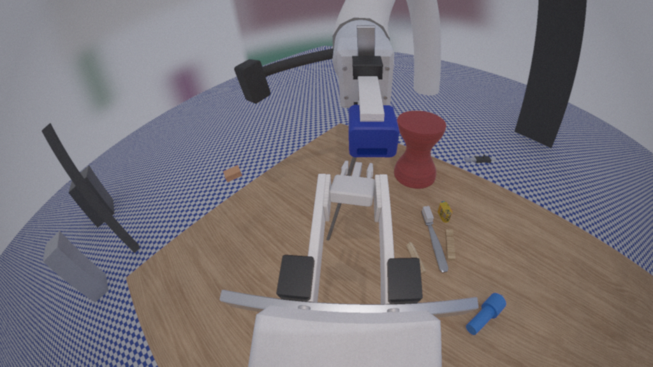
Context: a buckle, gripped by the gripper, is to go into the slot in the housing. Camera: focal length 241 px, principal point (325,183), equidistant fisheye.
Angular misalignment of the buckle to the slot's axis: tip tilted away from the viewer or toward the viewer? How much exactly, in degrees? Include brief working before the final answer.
Tip at (358,165)
30 mm back along its center line: (352,191)
If it were straight, that would be at (359,200)
The difference has a component of 7.7 px toward the viewer
At about 1.01 px/mm, that's 7.7 / 1.01 = 7.6 mm
Its back end leans asin(7.6 / 30) = 15° that way, so its tip points away from the viewer
=> away, 15°
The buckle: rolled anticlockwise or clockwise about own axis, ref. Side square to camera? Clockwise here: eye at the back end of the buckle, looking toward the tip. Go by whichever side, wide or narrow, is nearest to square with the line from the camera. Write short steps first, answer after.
Across its tip, its midline runs from (345,164) to (372,166)
Square to the camera, that would run from (345,162) to (372,168)
So it's rolled about 10° anticlockwise
=> anticlockwise
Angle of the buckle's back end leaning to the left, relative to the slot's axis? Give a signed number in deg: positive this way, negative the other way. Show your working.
Tip at (358,165)
30 mm back along its center line: (352,191)
If it were straight, that would be at (359,200)
The difference has a component of 6.3 px to the left
At about 1.67 px/mm, that's 6.3 / 1.67 = 3.8 mm
Its back end leans asin(3.8 / 30) = 7° that way, so its tip points to the right
=> +7
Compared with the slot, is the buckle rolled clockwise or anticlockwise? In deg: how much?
clockwise, 1°
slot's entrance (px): (372,151)
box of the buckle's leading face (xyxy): [345, 160, 372, 170]
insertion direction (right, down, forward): [0.08, -0.76, 0.64]
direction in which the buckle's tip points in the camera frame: [0.24, -0.58, 0.78]
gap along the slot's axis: 15.2 mm
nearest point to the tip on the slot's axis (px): (373,166)
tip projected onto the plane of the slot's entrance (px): (358,150)
